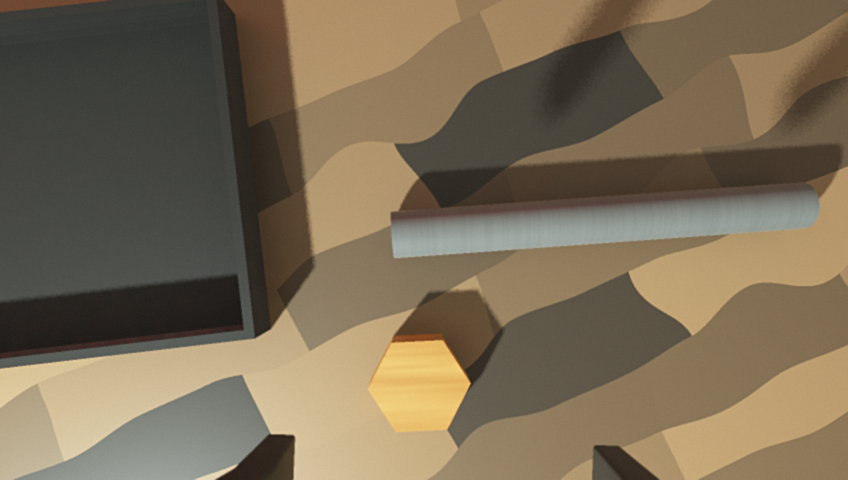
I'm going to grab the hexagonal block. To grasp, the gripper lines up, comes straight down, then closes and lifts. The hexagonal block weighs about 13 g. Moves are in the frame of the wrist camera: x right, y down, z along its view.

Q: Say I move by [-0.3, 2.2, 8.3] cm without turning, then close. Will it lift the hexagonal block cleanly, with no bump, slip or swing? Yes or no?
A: No

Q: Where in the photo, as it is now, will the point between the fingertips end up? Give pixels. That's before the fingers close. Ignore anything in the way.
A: [430, 436]

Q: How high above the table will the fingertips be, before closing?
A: 1.4 cm
